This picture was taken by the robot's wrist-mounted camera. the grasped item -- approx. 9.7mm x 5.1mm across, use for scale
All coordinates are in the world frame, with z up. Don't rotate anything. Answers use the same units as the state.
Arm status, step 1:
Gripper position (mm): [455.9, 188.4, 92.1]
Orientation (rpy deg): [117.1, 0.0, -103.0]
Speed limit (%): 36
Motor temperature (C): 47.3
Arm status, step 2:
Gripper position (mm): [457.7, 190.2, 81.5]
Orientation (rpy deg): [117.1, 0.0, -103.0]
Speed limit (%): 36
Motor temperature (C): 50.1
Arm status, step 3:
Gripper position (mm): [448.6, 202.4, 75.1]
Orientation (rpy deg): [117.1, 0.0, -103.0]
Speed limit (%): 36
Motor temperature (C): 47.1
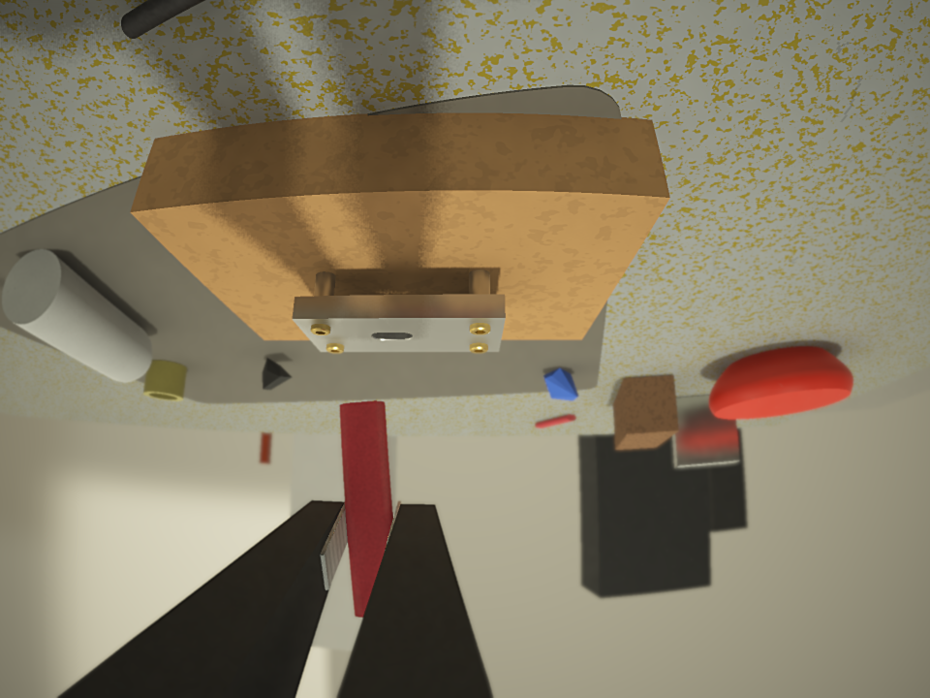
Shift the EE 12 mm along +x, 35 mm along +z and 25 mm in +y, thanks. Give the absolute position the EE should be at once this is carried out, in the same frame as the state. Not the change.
[460.6, 227.4, 110.1]

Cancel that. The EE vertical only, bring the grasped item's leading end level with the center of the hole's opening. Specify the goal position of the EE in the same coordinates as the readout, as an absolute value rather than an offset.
[448.6, 202.4, 55.2]

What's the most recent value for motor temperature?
47.1 C
